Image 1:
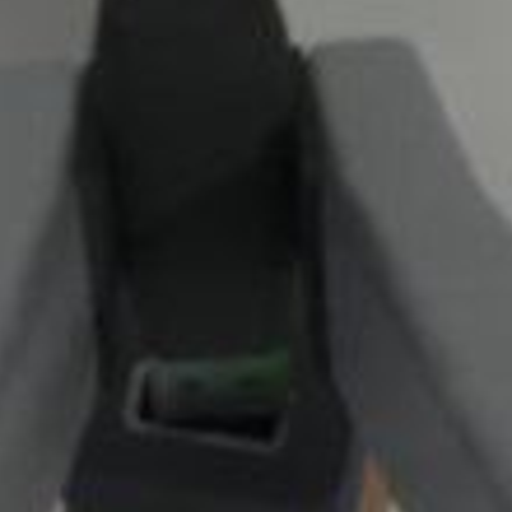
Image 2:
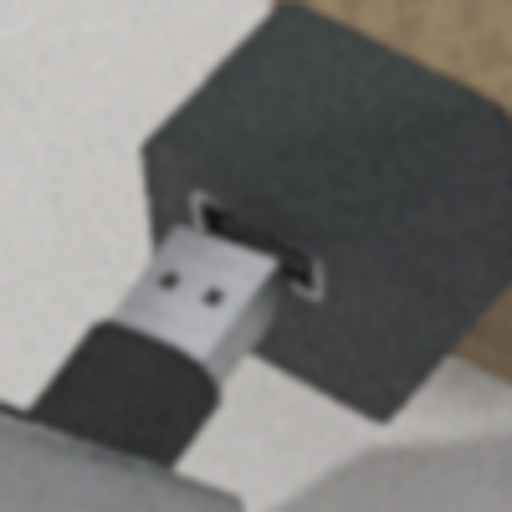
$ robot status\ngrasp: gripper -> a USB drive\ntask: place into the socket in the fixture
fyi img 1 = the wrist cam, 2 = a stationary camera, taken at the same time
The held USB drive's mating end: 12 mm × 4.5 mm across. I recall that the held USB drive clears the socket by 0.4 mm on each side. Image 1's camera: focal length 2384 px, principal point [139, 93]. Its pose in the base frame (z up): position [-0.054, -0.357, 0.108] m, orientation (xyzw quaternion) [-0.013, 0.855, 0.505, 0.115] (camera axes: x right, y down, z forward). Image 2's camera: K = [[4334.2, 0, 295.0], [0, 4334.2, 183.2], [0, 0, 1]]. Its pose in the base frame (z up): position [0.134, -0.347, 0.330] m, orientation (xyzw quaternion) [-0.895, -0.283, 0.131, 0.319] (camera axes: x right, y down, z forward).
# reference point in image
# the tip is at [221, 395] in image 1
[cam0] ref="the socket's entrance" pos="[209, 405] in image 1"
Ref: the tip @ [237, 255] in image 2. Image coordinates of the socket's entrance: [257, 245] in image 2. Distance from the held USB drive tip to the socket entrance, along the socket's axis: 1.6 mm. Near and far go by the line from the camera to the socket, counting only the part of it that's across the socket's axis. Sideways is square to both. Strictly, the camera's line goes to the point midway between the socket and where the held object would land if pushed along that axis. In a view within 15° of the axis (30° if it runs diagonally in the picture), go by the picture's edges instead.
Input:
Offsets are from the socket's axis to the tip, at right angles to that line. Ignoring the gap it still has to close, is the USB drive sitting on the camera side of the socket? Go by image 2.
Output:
No
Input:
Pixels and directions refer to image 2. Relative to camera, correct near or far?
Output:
Near
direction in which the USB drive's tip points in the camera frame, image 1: [0.07, 0.63, 0.77]
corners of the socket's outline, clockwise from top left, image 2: [198, 196], [314, 258], [317, 295], [202, 234]
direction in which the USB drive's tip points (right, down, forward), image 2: [0.56, -0.75, 0.36]
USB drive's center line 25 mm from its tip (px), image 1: [206, 226]
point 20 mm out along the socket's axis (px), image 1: [192, 312]
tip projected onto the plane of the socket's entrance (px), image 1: [222, 402]
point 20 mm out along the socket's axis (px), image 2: [120, 394]
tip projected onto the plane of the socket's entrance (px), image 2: [248, 244]
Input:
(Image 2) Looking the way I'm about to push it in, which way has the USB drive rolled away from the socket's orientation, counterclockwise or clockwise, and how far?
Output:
Counterclockwise, 15.0°.
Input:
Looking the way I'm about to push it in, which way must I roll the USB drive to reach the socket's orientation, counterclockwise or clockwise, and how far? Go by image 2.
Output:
Clockwise, 15.0°.
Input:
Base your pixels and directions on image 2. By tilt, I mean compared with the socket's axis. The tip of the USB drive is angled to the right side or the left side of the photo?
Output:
It is angled to the left side.
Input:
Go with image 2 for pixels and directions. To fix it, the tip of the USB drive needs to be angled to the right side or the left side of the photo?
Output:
It needs to be angled to the right side.
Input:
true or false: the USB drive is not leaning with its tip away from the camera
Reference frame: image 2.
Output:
true
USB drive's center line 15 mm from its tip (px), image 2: [140, 384]
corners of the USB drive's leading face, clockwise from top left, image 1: [152, 378], [288, 369], [292, 412], [154, 422]
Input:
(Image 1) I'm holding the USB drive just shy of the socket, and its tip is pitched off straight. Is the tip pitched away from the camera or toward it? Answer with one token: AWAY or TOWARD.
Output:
TOWARD
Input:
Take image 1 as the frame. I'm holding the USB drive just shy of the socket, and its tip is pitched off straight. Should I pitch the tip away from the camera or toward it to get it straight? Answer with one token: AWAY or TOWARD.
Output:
AWAY
